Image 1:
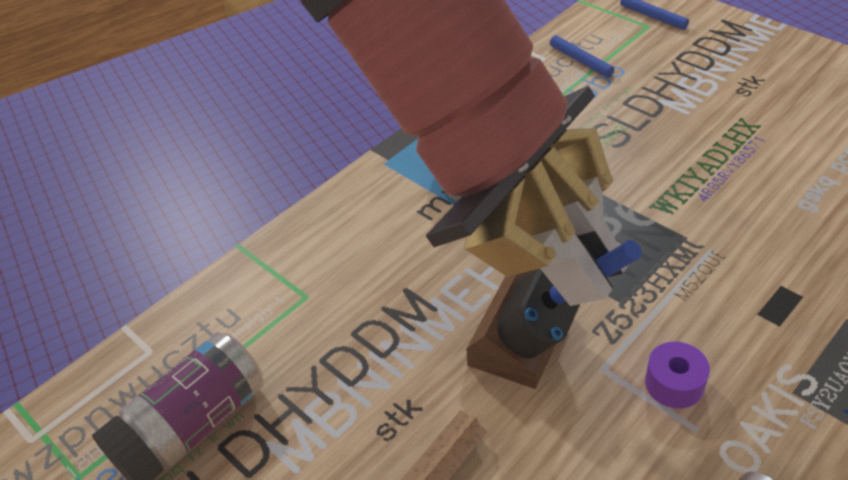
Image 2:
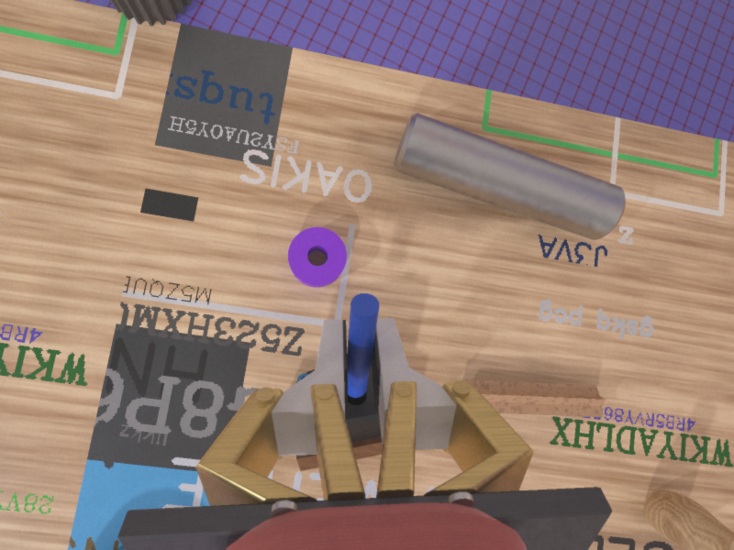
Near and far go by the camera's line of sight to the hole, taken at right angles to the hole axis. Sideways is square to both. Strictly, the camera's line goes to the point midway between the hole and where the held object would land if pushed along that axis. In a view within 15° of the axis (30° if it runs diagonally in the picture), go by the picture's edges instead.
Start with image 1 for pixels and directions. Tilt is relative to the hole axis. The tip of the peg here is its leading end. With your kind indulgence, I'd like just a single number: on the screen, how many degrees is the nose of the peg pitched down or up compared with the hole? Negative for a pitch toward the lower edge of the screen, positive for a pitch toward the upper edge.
+2°
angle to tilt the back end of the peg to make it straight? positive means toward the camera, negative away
-2°
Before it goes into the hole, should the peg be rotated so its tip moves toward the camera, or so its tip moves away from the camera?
It should be rotated so its tip moves toward the camera.
